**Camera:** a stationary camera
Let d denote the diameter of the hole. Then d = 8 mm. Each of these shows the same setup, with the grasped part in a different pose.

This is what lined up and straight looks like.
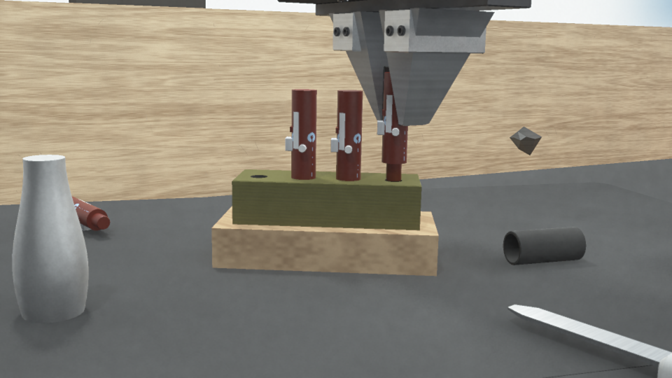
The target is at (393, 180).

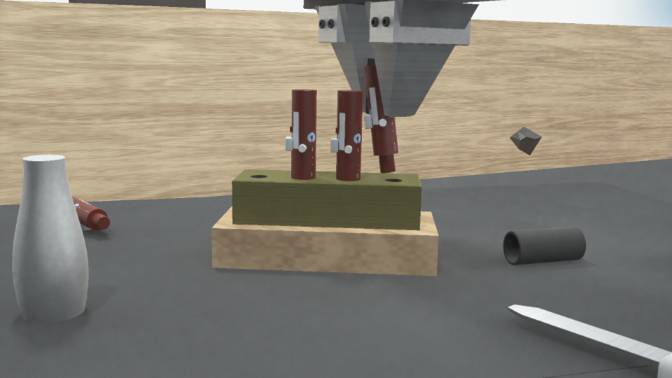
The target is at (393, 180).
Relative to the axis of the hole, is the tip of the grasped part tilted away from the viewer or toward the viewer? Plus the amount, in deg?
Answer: 5 degrees toward
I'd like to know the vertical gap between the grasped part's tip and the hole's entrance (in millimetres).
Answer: 4

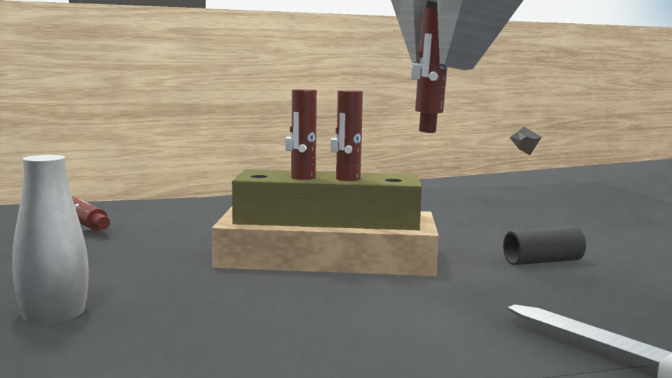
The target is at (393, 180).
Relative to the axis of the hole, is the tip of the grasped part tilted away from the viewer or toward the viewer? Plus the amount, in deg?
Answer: 3 degrees away
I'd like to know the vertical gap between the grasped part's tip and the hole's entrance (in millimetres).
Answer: 26

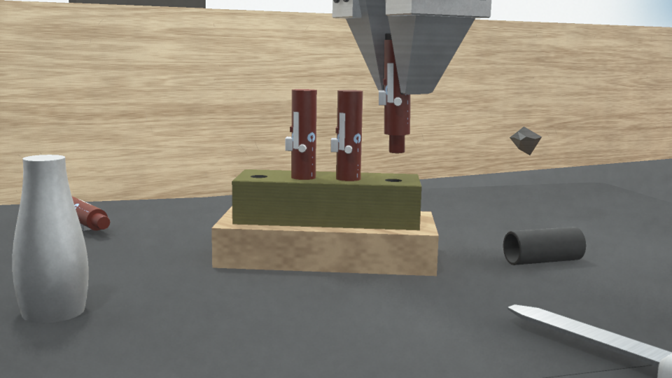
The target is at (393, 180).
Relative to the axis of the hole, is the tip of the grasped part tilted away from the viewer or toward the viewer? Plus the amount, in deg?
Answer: 1 degree away
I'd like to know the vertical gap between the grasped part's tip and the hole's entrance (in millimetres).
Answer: 14

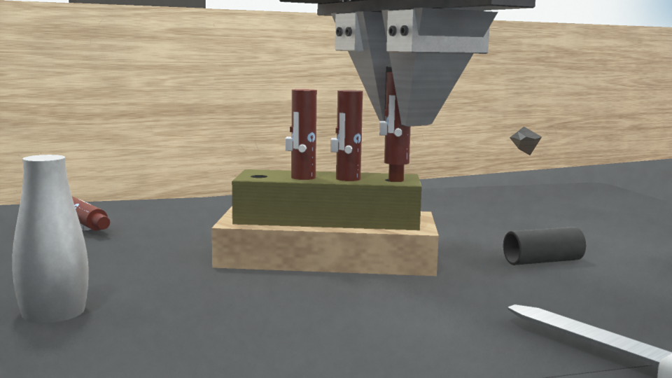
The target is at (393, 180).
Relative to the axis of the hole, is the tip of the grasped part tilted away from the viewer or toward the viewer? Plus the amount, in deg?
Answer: 0 degrees
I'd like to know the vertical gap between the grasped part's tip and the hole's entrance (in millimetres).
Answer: 0

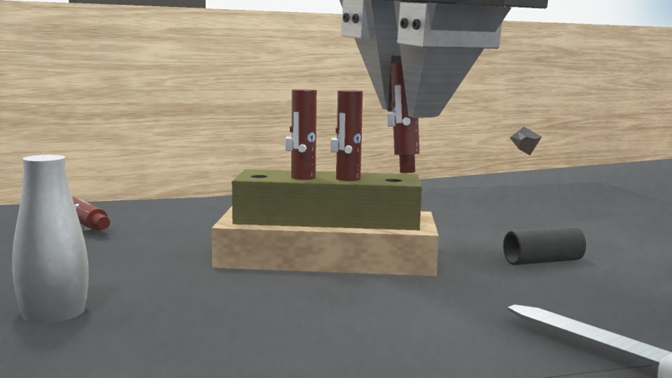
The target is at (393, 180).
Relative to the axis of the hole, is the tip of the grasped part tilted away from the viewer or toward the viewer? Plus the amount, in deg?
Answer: 6 degrees toward
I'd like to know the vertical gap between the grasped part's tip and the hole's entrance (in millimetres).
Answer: 5

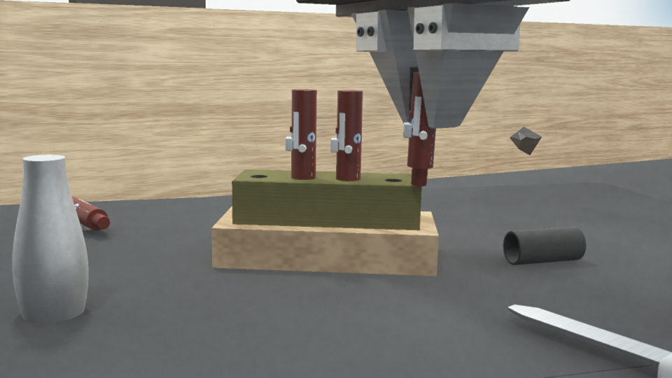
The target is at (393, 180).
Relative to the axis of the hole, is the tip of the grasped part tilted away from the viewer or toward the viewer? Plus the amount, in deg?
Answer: 2 degrees away
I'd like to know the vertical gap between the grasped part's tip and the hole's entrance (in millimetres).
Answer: 1

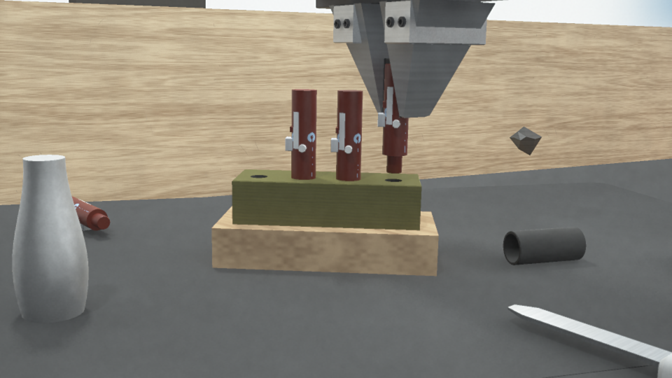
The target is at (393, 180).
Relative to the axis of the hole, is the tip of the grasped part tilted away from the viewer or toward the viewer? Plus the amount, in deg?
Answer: 0 degrees
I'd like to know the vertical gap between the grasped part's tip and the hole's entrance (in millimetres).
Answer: 4
